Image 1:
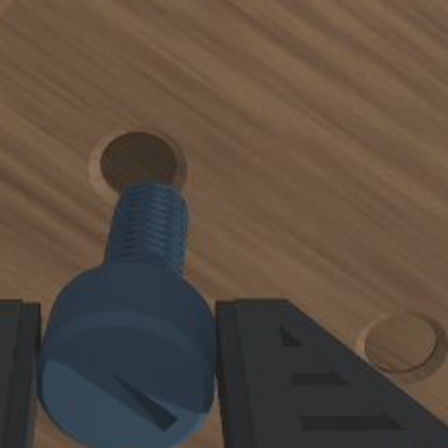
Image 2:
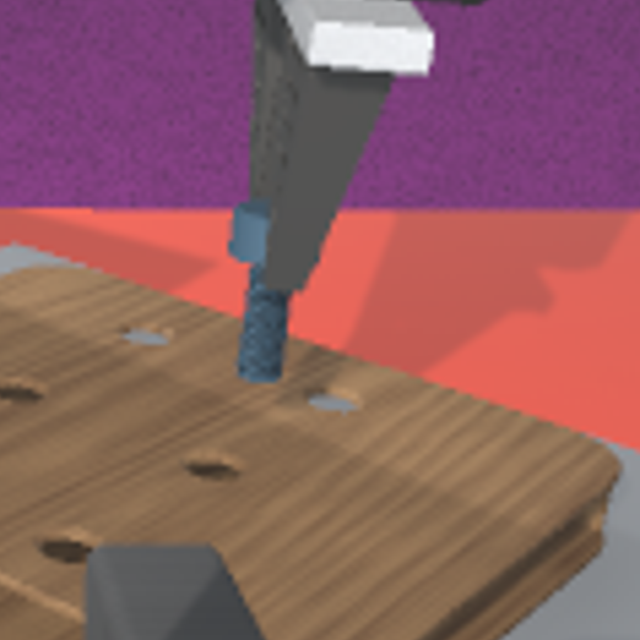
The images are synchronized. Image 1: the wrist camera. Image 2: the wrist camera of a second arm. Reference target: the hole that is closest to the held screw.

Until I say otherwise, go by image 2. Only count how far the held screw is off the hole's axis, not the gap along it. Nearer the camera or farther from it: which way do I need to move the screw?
Farther from it.
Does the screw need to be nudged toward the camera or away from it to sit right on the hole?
Away from it
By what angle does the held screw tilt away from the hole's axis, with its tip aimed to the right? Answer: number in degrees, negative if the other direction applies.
1
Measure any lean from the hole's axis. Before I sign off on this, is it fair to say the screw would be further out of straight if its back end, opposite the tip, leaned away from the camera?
Yes
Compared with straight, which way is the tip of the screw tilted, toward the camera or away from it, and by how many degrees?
Toward the camera, 4°
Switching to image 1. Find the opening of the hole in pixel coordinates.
(138, 169)
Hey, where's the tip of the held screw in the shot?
(152, 210)
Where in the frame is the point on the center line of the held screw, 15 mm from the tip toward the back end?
(138, 294)
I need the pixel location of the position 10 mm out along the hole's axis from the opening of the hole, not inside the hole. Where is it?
(135, 211)
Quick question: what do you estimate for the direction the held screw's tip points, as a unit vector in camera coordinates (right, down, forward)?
[0.09, -0.41, 0.91]
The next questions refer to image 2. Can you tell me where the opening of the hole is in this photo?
(214, 465)
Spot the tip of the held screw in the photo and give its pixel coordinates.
(258, 376)
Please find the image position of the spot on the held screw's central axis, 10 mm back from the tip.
(265, 319)
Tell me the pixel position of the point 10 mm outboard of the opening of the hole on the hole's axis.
(221, 412)
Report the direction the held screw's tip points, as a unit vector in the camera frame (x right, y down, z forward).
[-0.05, 0.94, 0.35]
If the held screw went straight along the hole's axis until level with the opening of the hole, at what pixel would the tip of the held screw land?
(243, 472)
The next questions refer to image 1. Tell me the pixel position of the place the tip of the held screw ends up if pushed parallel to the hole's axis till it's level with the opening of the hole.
(154, 133)
